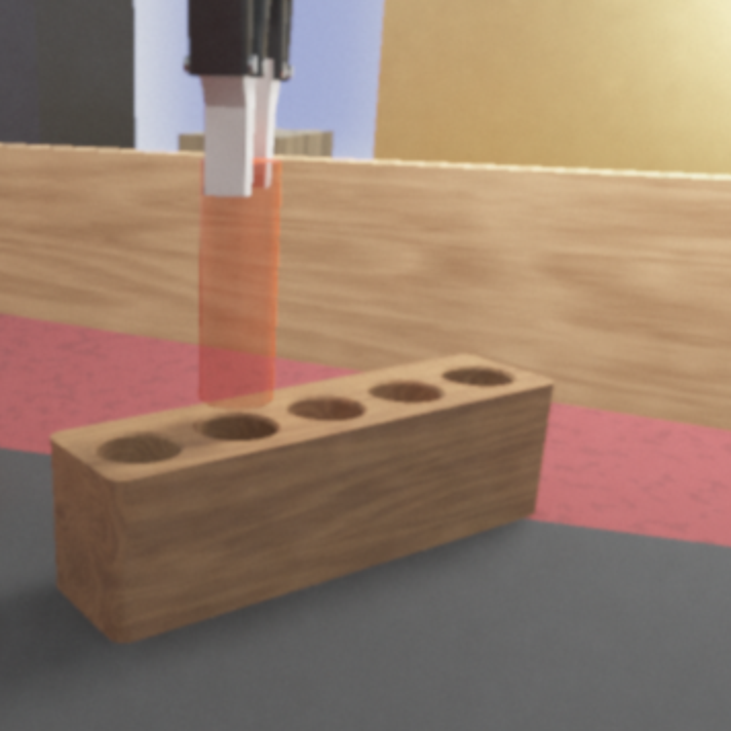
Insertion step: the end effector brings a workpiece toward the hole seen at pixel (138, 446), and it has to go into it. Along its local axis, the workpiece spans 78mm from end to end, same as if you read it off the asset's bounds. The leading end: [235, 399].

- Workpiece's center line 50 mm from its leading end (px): [238, 250]
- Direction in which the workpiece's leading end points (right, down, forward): [0.01, 0.94, 0.34]
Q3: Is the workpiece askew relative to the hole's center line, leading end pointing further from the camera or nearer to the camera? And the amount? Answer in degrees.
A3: Nearer, 1 deg
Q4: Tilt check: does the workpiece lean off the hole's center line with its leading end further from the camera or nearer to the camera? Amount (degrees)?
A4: Nearer, 1 deg
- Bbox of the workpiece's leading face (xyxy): [202, 390, 269, 409]
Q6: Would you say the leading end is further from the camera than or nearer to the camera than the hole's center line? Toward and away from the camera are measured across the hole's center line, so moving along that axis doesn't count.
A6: Further
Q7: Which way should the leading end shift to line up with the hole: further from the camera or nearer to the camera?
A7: Nearer
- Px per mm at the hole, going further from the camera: 1.1
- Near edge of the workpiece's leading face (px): [237, 409]
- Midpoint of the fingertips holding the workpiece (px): [238, 190]
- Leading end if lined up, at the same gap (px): [137, 420]
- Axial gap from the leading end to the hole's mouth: 8.9 mm
